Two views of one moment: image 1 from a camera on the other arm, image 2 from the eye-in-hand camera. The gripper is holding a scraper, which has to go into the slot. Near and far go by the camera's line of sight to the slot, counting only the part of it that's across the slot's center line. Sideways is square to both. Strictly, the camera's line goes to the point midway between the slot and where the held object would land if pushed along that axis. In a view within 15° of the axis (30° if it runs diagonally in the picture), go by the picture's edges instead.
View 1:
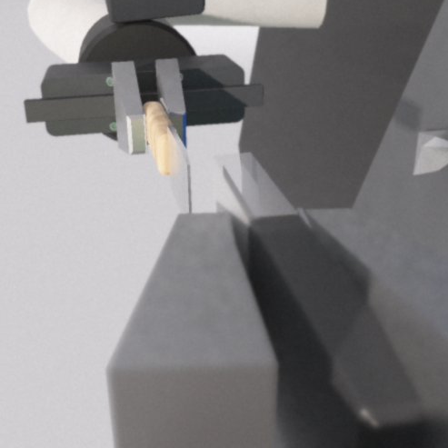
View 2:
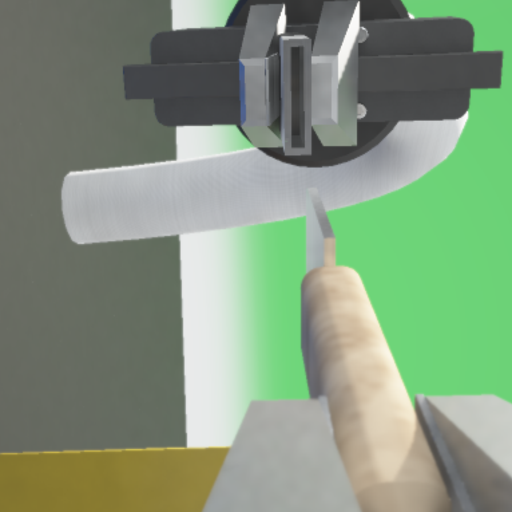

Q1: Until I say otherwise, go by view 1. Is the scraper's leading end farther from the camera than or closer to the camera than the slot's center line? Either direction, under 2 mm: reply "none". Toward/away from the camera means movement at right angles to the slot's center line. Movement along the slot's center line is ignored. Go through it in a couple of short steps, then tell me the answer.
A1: Leading end at (189, 195), slot at (232, 227)
Gap along the axis ≈ 59.7 mm
Pushed straight in, it lands at (238, 318)
Its miss has a component of 85.8 px farther from the camera
Scale that way ≈ 4.55 px/mm
Offset = 85.8 / 4.55 = 18.9 mm
Answer: Farther

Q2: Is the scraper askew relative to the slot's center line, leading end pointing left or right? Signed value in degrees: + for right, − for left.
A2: 2

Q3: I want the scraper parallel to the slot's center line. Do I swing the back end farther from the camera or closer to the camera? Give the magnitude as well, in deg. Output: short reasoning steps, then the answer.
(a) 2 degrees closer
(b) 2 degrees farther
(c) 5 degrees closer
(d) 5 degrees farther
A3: Leading end at (189, 195)
50 mm back along its center line: (166, 147)
If it were straight, that would be at (168, 141)
The difference has a component of 4.0 px farther from the camera
At about 2.54 px/mm, that's 4.0 / 2.54 = 1.6 mm
Its back end leans asin(1.6 / 50) = 2° that way, so its leading end points closer to the camera
Answer: a
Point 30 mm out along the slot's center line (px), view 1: (202, 168)
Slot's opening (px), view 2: (297, 98)
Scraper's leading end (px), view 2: (308, 236)
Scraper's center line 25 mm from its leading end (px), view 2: (320, 281)
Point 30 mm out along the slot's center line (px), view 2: (304, 112)
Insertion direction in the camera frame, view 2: [0.04, -0.37, 0.93]
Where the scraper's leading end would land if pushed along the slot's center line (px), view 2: (294, 178)
